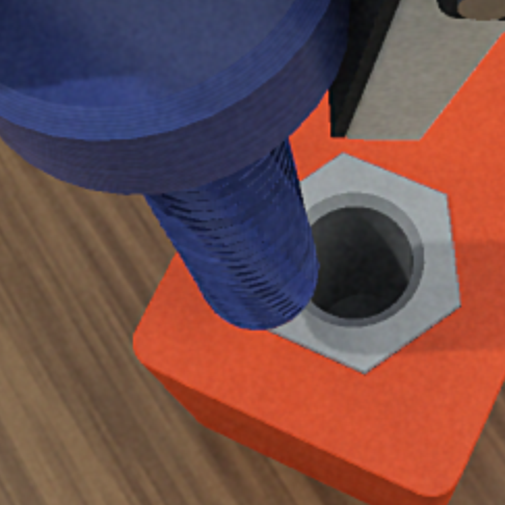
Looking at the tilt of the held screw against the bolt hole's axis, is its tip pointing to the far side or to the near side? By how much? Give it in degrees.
0.0°
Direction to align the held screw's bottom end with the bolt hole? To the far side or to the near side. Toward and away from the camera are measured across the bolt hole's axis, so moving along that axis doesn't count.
Far side
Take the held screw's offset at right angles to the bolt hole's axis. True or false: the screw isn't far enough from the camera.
True
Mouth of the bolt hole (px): (353, 258)
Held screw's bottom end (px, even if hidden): (259, 274)
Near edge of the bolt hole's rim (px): (368, 314)
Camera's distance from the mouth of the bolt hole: 20.9 cm
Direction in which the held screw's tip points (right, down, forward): [0.20, 0.32, 0.93]
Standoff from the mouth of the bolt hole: 18.6 mm
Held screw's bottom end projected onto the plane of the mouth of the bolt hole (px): (271, 305)
